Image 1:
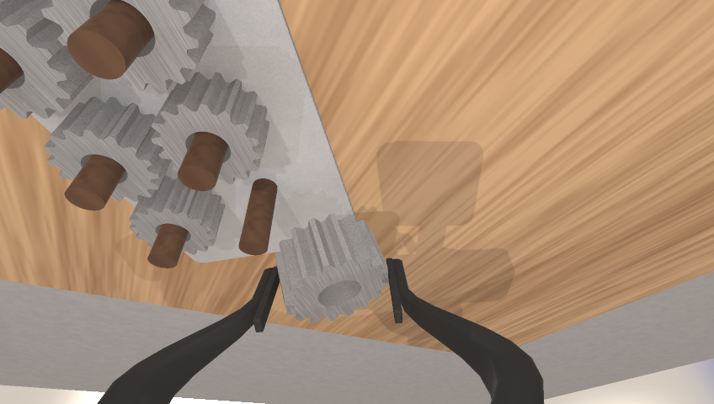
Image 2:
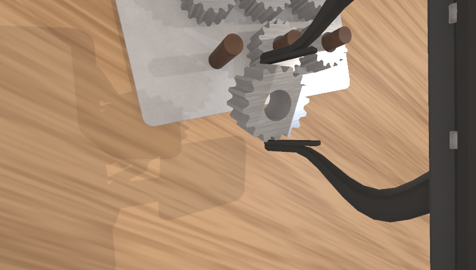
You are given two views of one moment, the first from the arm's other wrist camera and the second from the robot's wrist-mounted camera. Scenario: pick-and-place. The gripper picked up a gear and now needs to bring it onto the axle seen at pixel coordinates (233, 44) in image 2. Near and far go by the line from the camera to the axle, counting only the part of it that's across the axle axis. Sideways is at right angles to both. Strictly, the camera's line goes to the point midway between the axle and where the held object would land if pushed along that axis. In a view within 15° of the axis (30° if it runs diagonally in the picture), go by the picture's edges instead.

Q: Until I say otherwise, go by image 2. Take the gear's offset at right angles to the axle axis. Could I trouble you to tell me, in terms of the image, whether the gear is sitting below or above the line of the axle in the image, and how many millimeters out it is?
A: Below, 33 mm

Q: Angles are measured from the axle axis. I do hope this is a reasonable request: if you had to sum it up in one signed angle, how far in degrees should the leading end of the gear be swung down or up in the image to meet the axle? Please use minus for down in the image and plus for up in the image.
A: -16°

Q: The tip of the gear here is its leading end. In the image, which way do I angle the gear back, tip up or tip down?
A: Tip down
